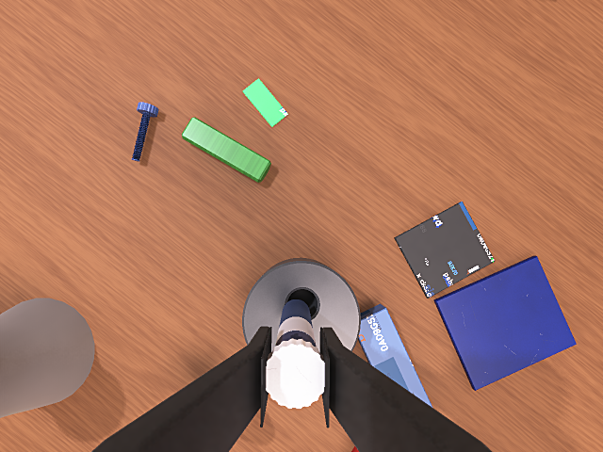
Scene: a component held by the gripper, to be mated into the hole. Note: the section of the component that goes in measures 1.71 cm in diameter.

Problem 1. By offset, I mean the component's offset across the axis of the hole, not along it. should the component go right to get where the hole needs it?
yes
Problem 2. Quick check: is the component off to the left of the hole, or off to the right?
It's off to the left.
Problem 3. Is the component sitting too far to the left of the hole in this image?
Yes
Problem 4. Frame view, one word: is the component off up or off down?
down
